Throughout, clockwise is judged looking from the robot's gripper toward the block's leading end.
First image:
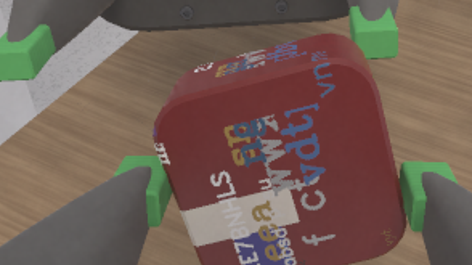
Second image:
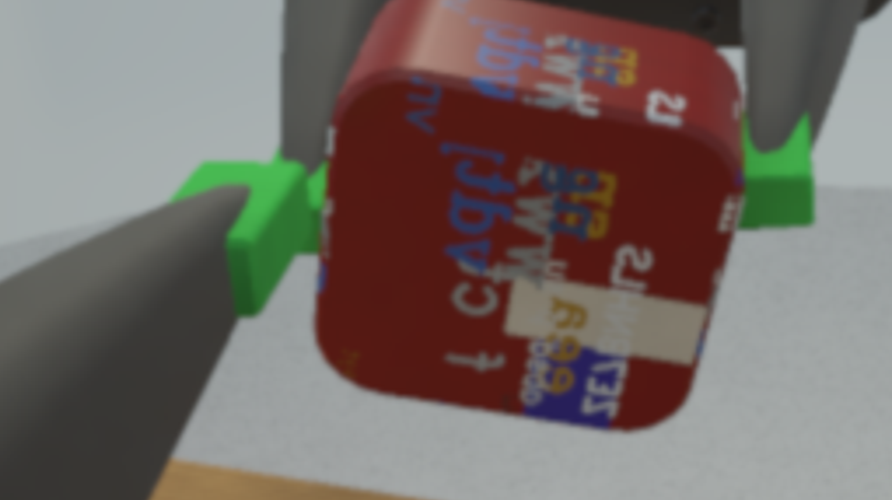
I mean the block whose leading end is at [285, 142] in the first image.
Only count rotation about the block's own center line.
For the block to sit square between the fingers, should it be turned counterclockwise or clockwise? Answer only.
Clockwise
